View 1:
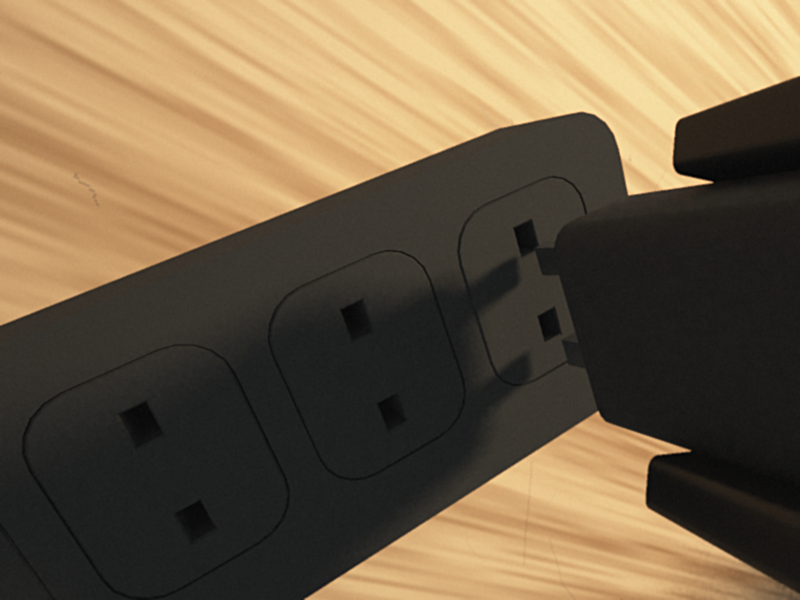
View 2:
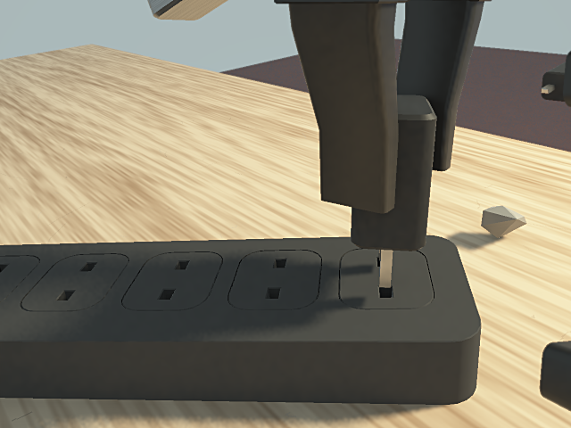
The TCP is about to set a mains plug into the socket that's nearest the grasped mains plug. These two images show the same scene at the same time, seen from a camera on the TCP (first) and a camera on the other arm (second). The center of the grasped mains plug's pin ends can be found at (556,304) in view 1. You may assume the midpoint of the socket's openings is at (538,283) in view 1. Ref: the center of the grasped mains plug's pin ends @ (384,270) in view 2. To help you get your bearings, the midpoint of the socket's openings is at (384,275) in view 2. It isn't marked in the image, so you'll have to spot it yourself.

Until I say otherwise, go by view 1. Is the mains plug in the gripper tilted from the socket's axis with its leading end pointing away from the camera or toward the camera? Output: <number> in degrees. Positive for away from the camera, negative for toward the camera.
0

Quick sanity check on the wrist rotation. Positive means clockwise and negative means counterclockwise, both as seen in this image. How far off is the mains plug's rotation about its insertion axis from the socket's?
2°

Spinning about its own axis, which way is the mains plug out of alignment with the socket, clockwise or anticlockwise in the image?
It's out clockwise.

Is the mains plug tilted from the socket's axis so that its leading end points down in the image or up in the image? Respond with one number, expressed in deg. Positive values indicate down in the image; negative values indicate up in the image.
7

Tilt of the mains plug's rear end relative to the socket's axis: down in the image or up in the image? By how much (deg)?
Up, 7 deg

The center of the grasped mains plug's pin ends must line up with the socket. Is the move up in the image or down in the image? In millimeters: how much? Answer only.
Up, 4 mm

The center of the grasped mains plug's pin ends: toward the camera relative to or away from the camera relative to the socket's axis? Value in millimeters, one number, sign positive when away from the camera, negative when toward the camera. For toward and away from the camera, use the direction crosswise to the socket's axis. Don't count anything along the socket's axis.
2

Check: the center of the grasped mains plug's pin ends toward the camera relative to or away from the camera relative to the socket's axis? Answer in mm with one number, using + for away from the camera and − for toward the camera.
2

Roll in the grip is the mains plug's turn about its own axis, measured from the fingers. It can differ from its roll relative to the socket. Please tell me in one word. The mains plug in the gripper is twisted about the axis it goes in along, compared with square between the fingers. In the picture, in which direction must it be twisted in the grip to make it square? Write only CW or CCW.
CW

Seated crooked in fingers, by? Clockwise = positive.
-26°
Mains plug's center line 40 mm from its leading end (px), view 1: (730,319)
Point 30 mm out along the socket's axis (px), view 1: (643,306)
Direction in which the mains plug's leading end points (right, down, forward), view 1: [-0.43, -0.05, 0.90]
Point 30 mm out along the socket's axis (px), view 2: (383,207)
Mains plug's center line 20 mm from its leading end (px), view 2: (387,222)
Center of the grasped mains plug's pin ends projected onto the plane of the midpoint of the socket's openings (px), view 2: (384,281)
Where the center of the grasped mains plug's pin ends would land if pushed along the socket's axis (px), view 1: (542,300)

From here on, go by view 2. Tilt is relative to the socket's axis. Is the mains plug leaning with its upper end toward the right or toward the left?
Its upper end is leaning toward the right.

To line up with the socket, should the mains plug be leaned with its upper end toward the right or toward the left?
Its upper end should be leaned toward the left.
